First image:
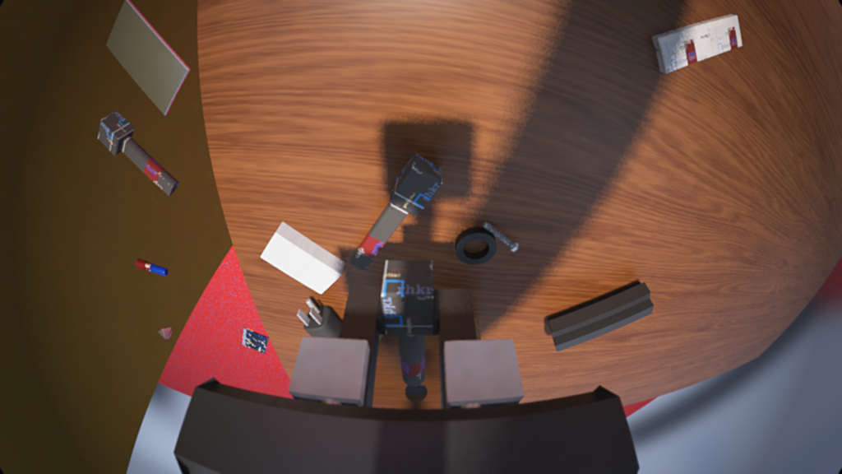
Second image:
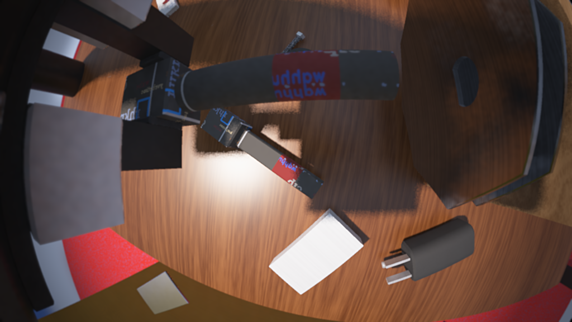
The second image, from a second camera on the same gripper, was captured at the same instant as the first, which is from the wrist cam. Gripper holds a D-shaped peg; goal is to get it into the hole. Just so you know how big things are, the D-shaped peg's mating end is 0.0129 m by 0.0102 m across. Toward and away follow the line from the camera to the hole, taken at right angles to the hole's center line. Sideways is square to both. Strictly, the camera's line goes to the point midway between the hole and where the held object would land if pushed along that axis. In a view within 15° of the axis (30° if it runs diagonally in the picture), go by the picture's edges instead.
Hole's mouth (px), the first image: (416, 391)
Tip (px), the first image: (413, 377)
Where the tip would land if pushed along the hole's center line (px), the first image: (414, 391)
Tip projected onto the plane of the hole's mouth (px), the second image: (464, 84)
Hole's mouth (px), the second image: (463, 81)
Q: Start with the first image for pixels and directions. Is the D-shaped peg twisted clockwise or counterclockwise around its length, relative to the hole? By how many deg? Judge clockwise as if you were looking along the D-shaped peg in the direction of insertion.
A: 0°
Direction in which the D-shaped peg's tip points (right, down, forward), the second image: [0.98, 0.00, -0.21]
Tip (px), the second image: (391, 75)
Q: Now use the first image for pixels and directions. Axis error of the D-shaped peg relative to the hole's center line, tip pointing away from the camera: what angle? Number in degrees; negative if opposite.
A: 0
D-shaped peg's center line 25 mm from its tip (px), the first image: (412, 357)
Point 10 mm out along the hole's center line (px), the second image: (436, 77)
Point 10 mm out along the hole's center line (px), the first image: (415, 386)
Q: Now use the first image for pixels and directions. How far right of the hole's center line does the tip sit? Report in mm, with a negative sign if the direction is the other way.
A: -0.9
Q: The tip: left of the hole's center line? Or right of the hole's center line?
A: Left
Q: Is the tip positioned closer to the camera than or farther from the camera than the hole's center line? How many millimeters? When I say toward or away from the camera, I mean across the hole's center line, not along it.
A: 0.0 mm
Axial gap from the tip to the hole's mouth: 24.1 mm
